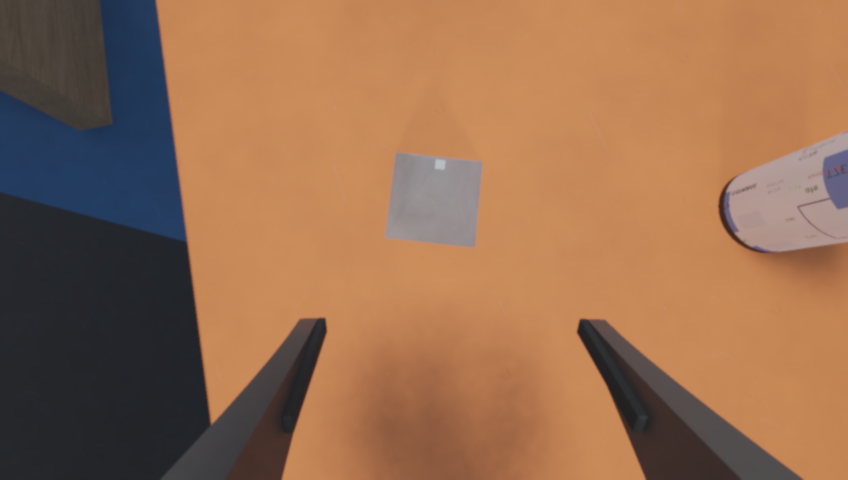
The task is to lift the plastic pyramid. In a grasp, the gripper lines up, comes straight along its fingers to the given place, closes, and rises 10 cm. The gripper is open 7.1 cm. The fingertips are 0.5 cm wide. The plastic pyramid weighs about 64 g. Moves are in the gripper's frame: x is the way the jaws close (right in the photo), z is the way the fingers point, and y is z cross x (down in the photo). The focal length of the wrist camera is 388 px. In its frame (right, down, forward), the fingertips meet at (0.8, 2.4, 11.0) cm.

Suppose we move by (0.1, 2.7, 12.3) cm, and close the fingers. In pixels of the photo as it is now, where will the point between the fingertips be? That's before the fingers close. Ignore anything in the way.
(437, 231)

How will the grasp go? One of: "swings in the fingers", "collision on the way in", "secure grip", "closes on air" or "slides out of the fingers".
slides out of the fingers

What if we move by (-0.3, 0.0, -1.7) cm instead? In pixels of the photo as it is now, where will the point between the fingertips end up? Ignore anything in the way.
(444, 368)

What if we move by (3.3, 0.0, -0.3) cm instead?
(571, 332)

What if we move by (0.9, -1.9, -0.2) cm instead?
(491, 271)

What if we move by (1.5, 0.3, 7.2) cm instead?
(472, 230)
